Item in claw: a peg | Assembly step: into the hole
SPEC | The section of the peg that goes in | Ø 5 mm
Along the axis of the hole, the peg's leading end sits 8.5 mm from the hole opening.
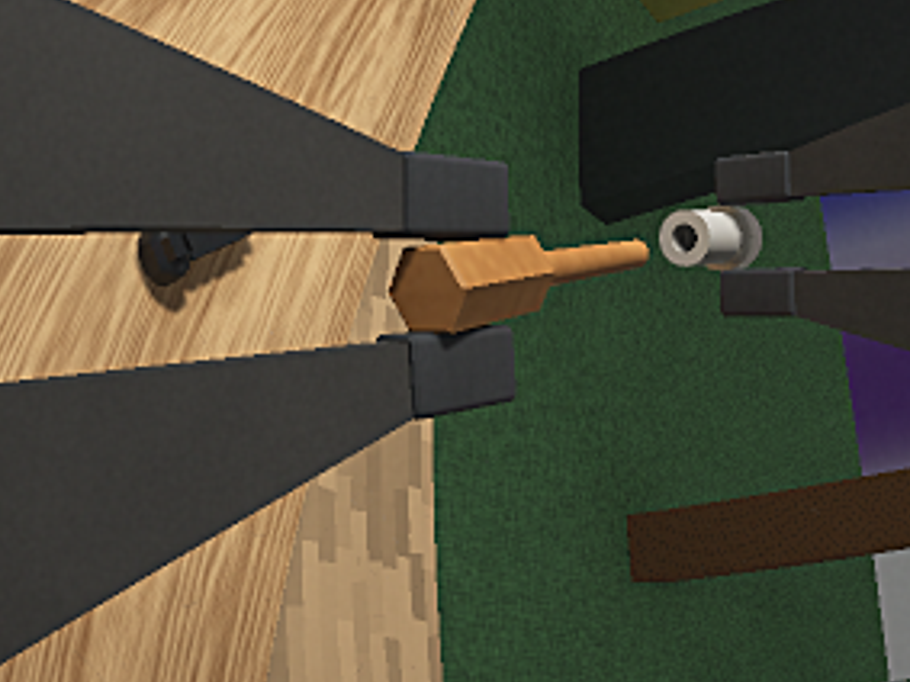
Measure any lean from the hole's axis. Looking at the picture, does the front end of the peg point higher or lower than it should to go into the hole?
higher
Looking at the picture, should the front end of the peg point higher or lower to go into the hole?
lower
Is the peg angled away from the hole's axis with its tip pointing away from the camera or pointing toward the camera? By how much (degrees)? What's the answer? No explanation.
8° away
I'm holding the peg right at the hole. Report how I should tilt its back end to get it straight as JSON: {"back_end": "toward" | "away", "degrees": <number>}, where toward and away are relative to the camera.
{"back_end": "away", "degrees": 8}
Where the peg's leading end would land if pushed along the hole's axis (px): (658, 253)
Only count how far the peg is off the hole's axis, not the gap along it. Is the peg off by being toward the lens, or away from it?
Away from the lens, 5 mm.
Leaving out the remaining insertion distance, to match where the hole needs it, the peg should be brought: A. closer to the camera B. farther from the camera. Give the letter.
A
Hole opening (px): (684, 238)
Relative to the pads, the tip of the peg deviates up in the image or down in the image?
Up
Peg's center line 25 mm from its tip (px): (574, 264)
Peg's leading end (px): (635, 254)
